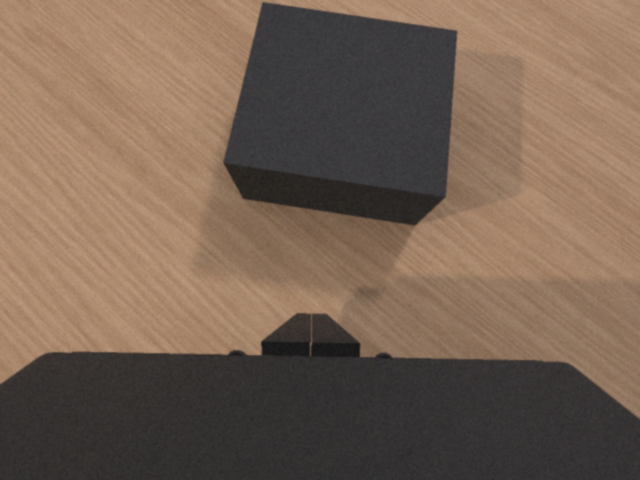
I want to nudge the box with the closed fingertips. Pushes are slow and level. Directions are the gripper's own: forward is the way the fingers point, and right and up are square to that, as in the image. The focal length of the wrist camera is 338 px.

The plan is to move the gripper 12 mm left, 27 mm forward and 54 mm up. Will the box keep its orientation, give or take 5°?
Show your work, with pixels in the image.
The push goes from (311, 317) to (287, 172).
In the image, it goes mostly up.
The center of mass is at (343, 120). Projected to the push's height, it's at (342, 125).
The push's line passes left of the center of mass.
Pushing up, left of the center of mass, turns it clockwise.
Answer: No.
